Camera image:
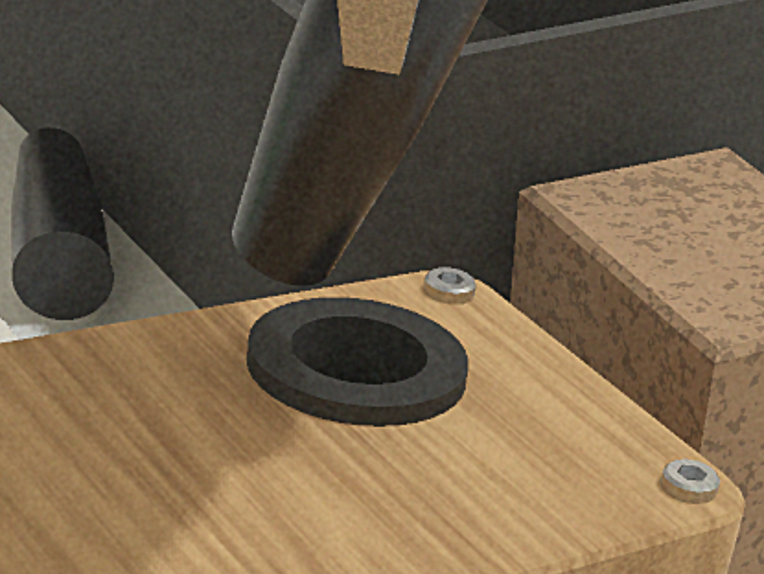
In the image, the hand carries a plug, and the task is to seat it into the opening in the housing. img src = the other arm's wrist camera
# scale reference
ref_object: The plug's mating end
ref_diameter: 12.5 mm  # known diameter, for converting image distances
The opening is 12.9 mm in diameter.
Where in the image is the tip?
(282, 248)
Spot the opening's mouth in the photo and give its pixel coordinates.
(359, 349)
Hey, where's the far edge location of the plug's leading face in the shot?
(289, 217)
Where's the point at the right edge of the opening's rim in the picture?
(427, 357)
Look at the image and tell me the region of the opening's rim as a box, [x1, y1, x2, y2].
[291, 316, 427, 384]
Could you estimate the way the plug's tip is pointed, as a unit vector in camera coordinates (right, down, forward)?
[-0.43, 0.58, 0.70]
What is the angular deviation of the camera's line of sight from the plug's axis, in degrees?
54°
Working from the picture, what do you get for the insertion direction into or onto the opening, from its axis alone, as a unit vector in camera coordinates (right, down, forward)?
[-0.16, 0.77, 0.61]
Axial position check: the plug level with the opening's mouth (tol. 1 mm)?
No
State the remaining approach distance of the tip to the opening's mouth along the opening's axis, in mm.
10 mm
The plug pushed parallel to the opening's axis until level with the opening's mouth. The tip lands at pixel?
(274, 345)
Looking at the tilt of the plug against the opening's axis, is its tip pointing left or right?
Left
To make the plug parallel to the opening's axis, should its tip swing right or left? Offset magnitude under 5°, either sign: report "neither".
Right
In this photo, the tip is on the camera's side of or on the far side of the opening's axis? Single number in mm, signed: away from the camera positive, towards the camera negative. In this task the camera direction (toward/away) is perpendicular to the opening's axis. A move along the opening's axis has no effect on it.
-1
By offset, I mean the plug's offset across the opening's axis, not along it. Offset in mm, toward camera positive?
1 mm
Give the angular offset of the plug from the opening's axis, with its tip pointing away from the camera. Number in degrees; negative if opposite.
12
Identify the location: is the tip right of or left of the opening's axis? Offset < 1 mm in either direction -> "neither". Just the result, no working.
Left
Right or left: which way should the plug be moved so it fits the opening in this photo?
right
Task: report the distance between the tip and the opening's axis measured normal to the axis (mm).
8 mm
